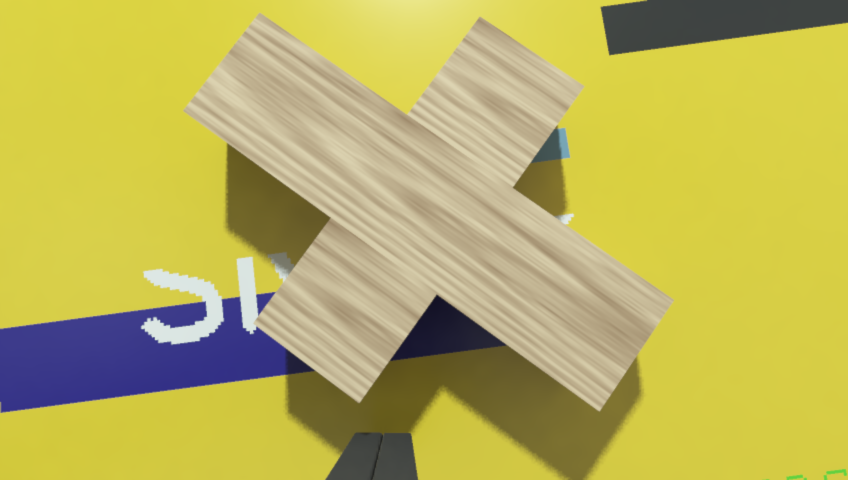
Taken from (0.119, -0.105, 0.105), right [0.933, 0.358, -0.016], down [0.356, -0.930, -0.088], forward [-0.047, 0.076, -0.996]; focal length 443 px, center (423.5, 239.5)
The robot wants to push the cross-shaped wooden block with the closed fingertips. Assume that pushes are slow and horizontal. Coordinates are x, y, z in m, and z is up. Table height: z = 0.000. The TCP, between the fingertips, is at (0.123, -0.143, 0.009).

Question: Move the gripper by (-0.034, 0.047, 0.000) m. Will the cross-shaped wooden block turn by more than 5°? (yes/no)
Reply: yes

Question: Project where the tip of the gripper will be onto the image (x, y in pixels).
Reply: (319, 194)

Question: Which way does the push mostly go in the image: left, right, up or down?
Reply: up
